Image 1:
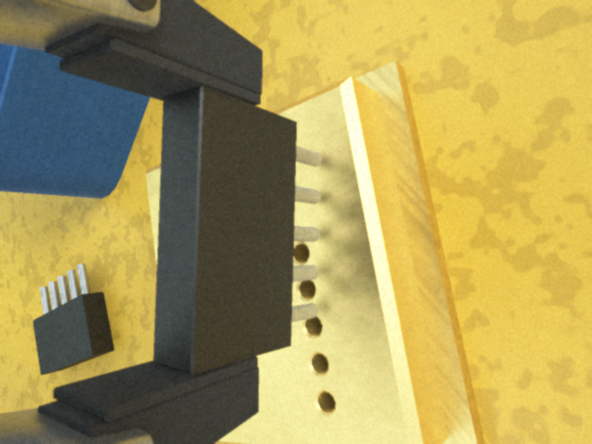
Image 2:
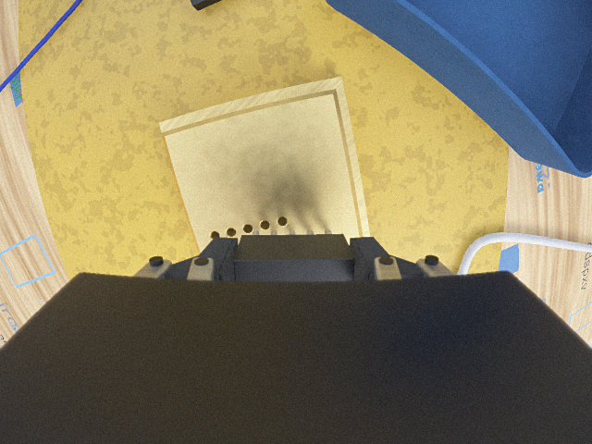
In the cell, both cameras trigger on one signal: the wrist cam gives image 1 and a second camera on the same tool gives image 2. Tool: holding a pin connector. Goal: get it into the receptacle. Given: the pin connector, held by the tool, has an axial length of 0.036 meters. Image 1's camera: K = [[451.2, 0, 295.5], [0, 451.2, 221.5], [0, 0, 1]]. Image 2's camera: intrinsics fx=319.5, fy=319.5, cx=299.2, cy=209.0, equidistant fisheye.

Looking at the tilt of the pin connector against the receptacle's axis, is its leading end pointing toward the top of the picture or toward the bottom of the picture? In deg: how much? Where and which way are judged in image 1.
Down, 1.5 degrees

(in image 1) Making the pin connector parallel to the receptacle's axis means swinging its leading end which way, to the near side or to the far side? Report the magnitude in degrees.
Far side, 0.7 degrees

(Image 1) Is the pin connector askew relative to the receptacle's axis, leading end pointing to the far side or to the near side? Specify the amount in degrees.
Near side, 0.7 degrees

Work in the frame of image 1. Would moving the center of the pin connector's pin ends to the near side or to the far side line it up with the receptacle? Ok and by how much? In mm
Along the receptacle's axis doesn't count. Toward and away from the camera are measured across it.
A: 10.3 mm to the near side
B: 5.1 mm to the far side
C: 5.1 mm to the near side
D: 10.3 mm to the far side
B

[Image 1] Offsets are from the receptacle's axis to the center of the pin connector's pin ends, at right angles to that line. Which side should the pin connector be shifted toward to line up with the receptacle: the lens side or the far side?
the far side

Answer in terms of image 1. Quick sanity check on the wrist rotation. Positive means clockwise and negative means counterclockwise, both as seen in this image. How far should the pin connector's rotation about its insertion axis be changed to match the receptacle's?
-12.5°

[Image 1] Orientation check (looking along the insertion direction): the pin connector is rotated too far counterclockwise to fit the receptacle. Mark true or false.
False
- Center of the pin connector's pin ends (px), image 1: [313, 234]
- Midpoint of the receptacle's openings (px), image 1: [312, 326]
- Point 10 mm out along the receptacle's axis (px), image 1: [284, 334]
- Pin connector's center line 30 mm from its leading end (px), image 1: [208, 229]
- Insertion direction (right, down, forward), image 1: [0.58, 0.03, 0.82]
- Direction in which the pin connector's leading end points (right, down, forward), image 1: [0.59, 0.05, 0.81]
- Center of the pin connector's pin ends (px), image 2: [292, 233]
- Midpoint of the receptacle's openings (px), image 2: [247, 229]
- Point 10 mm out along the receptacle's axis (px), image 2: [244, 237]
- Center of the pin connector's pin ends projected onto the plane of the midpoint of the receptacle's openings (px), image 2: [292, 231]
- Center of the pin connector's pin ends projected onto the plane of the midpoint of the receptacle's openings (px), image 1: [318, 234]

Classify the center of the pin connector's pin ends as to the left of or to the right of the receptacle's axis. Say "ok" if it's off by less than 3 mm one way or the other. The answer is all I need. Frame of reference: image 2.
Right

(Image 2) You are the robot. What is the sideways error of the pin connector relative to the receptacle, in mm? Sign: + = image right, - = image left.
+19.8 mm
